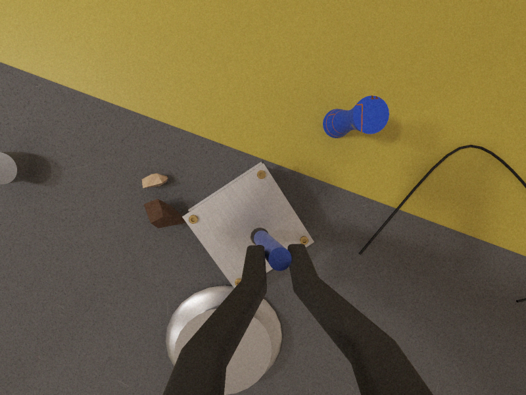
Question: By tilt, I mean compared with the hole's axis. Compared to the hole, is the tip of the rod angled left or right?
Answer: Left.
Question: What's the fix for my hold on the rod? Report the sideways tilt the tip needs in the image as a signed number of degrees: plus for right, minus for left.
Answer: 5°
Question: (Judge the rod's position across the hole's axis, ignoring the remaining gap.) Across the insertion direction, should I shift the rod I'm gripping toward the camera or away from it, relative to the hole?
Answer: I should shift it away from the camera.
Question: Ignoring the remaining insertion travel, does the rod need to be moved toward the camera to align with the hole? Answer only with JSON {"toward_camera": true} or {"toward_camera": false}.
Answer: {"toward_camera": false}
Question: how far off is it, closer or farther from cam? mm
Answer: closer, 3 mm
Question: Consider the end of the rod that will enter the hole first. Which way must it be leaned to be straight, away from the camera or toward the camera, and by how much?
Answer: Toward the camera, 9°
